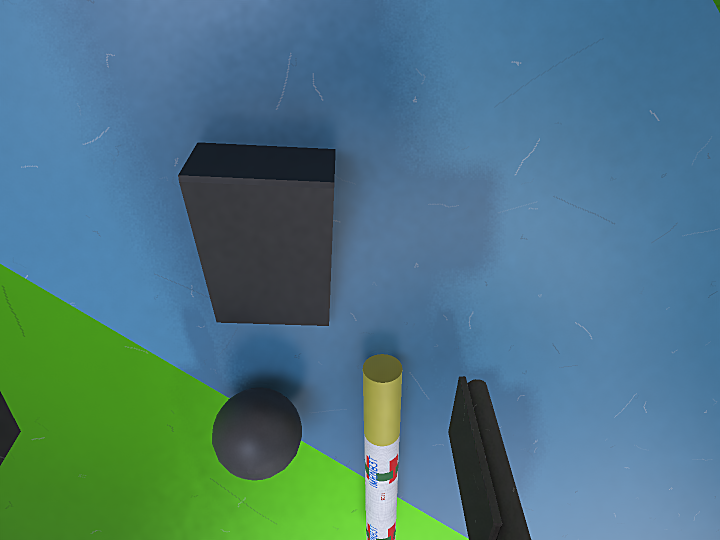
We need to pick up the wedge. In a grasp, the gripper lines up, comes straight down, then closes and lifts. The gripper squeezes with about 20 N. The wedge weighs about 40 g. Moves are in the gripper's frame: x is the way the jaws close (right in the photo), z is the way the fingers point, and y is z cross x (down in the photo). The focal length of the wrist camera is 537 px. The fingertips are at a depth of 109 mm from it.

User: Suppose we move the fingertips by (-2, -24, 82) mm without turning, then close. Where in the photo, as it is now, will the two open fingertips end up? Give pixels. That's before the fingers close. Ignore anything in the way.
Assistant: (114, 137) and (412, 143)

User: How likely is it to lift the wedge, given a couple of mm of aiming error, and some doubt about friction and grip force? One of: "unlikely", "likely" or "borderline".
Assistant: borderline

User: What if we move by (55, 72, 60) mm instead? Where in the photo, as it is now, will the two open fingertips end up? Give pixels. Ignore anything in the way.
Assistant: (308, 408) and (546, 409)

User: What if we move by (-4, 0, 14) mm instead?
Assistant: (23, 353) and (426, 356)
